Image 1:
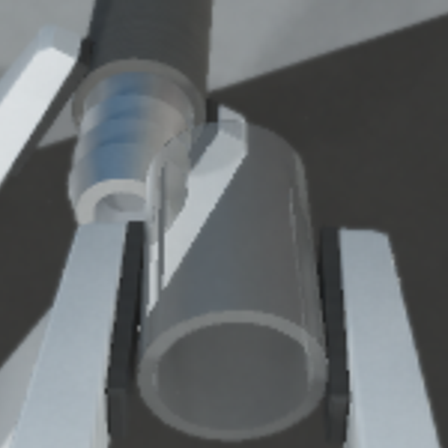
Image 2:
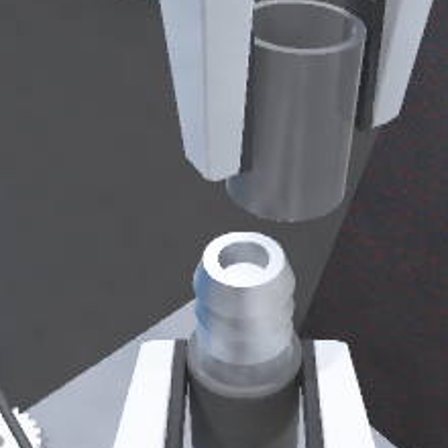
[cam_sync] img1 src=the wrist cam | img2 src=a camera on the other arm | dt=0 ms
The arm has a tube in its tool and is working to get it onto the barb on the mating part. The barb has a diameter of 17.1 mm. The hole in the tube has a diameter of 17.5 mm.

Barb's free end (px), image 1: (124, 215)
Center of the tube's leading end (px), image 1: (225, 181)
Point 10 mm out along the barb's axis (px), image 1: (116, 269)
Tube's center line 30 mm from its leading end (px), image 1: (233, 370)
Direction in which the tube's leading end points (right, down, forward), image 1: [-0.04, -0.49, 0.87]
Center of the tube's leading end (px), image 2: (285, 185)
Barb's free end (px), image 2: (243, 258)
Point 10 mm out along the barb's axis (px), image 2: (243, 210)
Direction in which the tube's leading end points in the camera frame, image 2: [-0.04, 0.84, 0.53]
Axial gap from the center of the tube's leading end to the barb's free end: 3.2 mm
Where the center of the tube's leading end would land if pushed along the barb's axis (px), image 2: (284, 200)
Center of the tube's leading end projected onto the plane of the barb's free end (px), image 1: (226, 165)
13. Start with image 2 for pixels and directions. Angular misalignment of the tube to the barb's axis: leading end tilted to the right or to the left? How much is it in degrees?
Left, 3°
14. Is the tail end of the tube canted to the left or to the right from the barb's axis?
Right
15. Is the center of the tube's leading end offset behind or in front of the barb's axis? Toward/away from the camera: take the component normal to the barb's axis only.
Behind
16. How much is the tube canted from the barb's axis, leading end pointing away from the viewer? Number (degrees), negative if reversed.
-2
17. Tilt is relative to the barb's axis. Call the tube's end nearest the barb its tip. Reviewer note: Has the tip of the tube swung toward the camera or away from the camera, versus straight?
The tip has swung 2° toward the camera.
